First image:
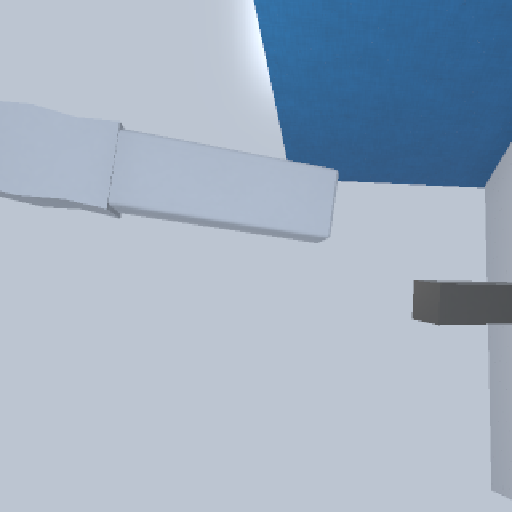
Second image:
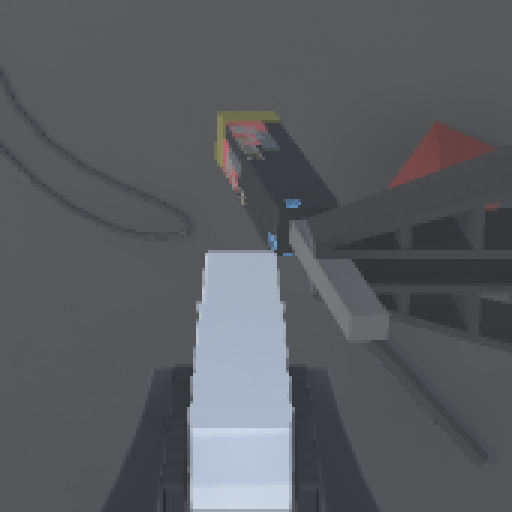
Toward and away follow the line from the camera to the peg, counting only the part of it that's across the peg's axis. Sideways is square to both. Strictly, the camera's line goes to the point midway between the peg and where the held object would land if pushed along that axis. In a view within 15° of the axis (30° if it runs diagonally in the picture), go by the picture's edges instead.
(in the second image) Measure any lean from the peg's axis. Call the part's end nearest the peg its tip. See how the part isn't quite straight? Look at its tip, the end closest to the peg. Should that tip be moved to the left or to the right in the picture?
Left
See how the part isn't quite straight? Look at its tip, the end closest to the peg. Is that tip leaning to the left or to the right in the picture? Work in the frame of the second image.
Right
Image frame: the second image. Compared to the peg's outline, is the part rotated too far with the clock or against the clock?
against
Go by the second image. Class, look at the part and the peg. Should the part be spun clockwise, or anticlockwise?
clockwise
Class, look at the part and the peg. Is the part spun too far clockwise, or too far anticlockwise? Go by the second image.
anticlockwise
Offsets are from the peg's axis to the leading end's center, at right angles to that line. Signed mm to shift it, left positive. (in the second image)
-12.9 mm
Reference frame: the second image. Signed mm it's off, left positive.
12.9 mm
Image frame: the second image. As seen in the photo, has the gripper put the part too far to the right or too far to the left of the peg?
It has put it too far to the left.
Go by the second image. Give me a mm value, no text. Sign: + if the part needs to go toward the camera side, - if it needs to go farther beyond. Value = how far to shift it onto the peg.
-19.8
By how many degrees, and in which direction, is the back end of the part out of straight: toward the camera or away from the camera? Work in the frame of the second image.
11°, toward the camera
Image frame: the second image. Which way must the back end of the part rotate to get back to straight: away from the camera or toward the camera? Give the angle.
Away from the camera, 11°
